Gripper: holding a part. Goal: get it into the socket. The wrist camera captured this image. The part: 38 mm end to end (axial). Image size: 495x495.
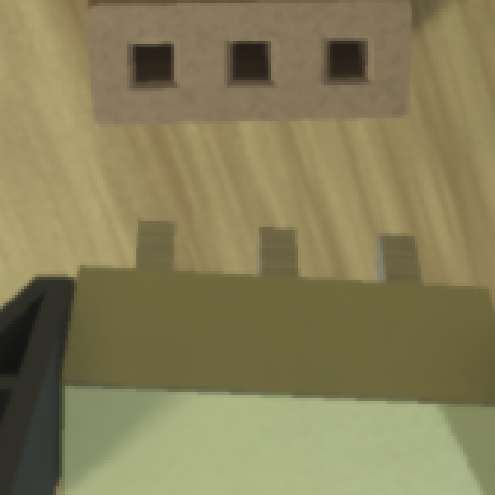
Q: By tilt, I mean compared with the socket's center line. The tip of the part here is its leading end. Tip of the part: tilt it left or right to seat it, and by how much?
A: Left by 2°

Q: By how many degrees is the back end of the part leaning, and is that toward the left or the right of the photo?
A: 2°, toward the left.

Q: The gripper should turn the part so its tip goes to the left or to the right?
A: So the tip goes to the left.

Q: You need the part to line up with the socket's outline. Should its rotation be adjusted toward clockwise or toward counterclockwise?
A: It should be adjusted toward counterclockwise.
